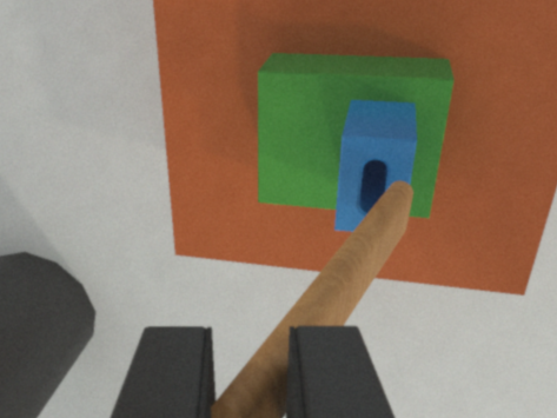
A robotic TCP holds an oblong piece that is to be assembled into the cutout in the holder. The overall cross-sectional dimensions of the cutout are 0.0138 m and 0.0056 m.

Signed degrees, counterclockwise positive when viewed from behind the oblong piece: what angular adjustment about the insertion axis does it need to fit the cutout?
+2

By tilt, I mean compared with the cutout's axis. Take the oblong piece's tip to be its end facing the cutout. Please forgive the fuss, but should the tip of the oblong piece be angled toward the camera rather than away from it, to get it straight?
Yes

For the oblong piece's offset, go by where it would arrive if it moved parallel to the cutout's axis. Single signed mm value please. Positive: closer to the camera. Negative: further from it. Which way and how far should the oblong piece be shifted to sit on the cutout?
1.5

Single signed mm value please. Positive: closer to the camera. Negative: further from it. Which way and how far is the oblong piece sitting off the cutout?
-1.5

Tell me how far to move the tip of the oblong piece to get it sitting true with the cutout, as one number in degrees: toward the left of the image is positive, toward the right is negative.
15°

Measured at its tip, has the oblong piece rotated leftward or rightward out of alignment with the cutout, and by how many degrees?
Rightward, 15°

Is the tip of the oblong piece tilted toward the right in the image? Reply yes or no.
yes

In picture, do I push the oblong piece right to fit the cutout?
No

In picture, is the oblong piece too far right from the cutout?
Yes
